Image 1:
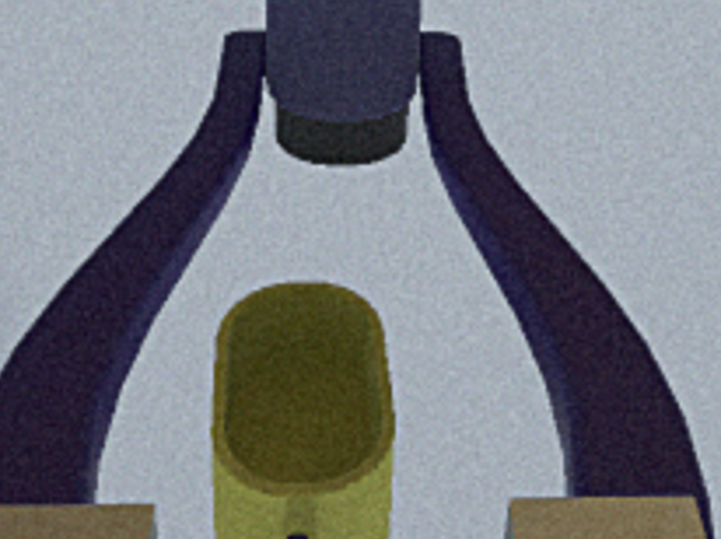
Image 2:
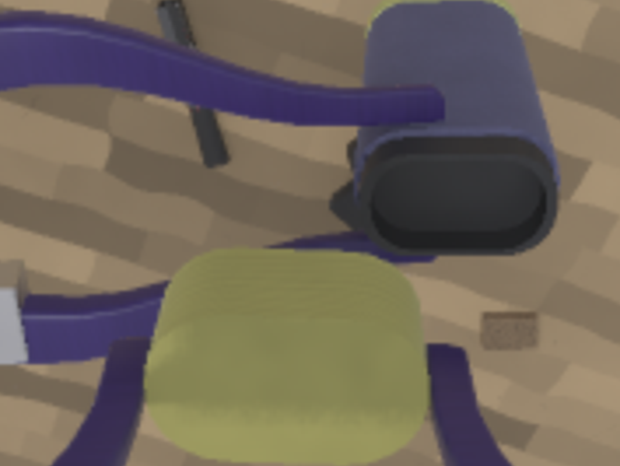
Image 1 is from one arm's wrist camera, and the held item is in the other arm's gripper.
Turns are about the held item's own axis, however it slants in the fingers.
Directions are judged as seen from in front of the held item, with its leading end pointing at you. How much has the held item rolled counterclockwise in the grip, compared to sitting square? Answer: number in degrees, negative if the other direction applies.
0
